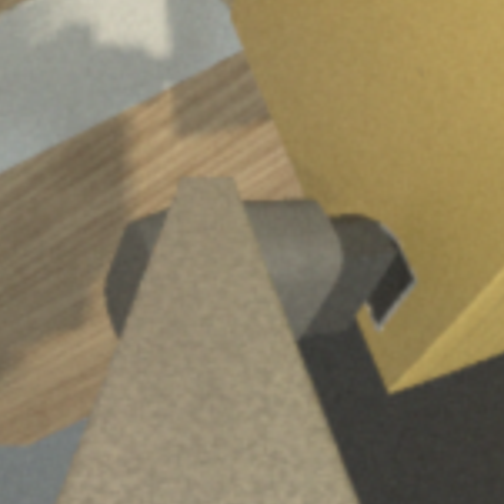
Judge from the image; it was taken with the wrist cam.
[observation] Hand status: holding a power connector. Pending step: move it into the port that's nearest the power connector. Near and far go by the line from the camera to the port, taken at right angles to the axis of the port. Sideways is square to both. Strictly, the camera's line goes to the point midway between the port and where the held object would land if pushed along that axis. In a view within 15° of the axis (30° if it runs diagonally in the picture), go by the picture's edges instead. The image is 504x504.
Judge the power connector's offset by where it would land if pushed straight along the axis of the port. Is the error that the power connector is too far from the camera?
No
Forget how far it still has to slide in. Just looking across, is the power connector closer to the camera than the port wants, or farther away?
closer
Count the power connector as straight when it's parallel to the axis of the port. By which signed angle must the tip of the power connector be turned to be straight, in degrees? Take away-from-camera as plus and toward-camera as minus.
-12.0°
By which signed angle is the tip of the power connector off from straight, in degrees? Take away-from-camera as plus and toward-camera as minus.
+12.0°
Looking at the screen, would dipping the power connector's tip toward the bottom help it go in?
No
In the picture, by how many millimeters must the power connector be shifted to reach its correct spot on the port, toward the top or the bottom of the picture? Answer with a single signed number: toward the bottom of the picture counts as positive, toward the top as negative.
+2 mm
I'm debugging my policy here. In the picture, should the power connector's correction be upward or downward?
Downward
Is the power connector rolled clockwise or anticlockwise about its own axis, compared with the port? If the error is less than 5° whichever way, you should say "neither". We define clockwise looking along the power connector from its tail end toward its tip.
Anticlockwise
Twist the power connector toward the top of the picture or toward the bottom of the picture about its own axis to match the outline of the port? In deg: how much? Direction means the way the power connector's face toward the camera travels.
Down, 13.3°
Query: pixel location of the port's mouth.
[381, 274]
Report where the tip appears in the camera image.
[358, 266]
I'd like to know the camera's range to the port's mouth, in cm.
13.4 cm
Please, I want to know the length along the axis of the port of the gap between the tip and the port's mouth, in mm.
4 mm
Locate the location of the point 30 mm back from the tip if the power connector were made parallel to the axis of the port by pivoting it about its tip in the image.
[129, 323]
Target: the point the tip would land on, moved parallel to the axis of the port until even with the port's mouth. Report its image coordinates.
[388, 258]
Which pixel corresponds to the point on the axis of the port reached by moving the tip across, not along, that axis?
[351, 282]
